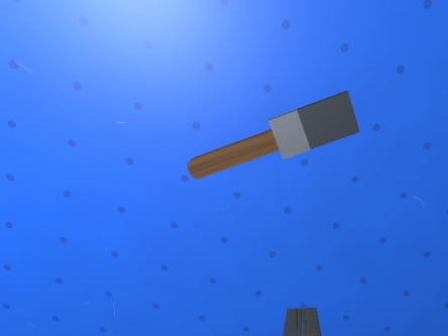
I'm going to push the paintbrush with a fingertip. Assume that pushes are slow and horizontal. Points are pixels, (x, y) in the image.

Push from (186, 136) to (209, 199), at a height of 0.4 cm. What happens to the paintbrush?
It slides, and turns counterclockwise by about 25° (seen from above).
